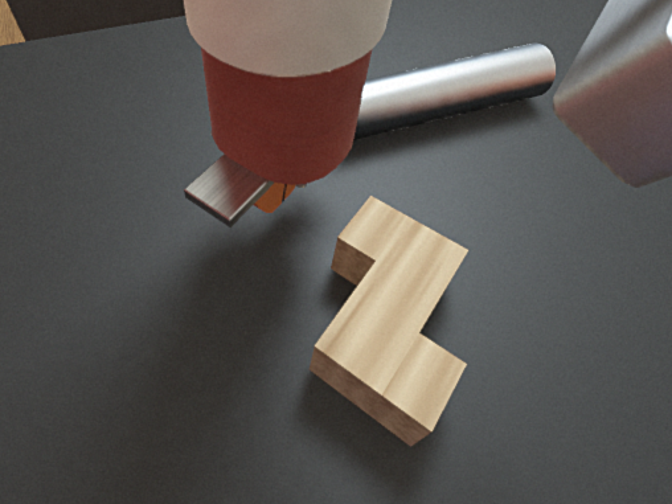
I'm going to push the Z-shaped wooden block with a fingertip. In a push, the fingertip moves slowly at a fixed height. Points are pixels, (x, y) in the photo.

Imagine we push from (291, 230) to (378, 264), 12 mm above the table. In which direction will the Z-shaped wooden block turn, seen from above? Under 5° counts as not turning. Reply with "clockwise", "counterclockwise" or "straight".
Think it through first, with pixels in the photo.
In the photo, it goes mostly right.
The center of mass is at (389, 309).
The push's line passes above the center of mass.
Pushing right, above the center of mass, turns it clockwise.
Answer: clockwise
